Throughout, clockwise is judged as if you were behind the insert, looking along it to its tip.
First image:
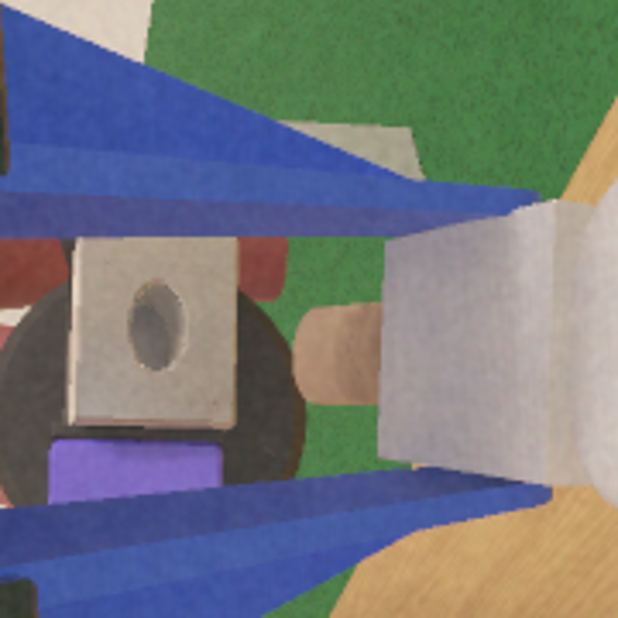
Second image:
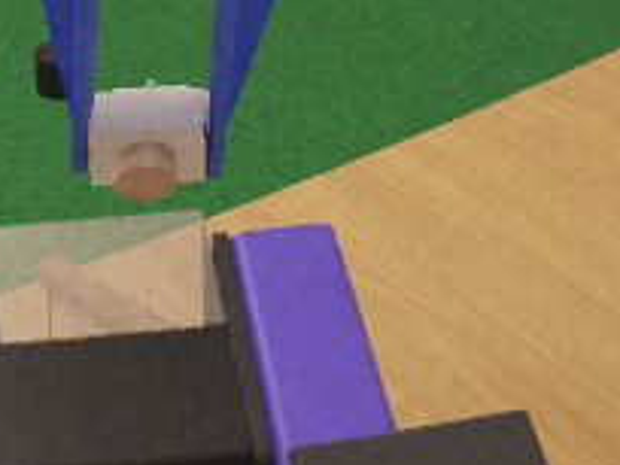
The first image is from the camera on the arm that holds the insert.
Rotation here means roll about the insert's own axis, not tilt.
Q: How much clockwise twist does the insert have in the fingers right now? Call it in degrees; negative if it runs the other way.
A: 5.9

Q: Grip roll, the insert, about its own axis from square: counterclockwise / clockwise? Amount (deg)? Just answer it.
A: clockwise, 5.9 degrees
